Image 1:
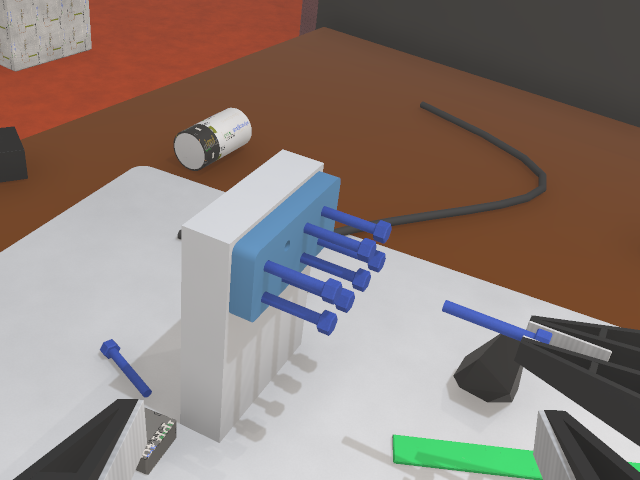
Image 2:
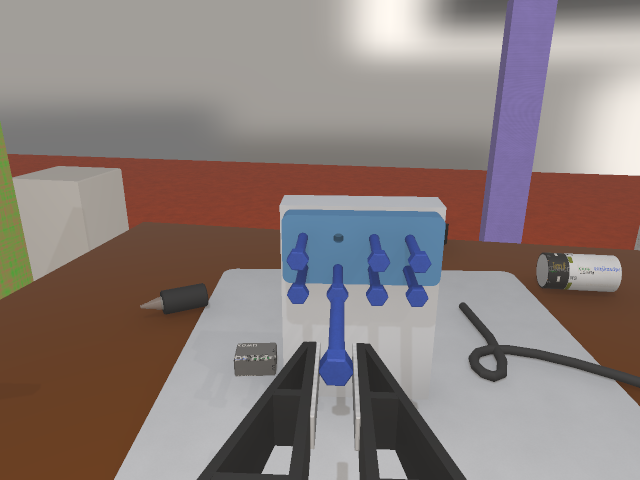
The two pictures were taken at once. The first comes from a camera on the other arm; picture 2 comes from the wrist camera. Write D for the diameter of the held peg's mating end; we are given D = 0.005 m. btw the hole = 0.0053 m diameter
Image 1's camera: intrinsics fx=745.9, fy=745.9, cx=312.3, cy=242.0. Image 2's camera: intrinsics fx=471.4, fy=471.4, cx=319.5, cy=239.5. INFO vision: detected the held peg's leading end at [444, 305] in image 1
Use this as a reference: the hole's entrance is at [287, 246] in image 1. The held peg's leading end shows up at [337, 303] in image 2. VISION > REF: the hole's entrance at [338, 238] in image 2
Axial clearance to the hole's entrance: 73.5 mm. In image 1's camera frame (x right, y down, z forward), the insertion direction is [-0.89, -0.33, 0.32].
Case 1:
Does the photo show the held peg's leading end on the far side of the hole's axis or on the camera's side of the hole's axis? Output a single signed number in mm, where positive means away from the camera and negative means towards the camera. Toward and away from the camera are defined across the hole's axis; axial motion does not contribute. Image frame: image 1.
0.1
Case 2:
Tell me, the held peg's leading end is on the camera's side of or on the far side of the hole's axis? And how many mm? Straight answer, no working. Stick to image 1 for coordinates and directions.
far side, 0.1 mm
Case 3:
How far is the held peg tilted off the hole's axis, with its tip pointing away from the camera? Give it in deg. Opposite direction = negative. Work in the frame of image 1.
0
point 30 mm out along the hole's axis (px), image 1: [348, 269]
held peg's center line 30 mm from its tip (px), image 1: [515, 332]
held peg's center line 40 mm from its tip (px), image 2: [336, 366]
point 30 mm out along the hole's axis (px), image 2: [338, 259]
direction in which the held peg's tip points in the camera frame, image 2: [0.05, -0.32, 0.95]
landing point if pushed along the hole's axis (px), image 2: [338, 238]
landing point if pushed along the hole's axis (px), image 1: [287, 246]
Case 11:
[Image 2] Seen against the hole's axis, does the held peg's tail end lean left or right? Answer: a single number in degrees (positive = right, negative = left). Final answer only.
0
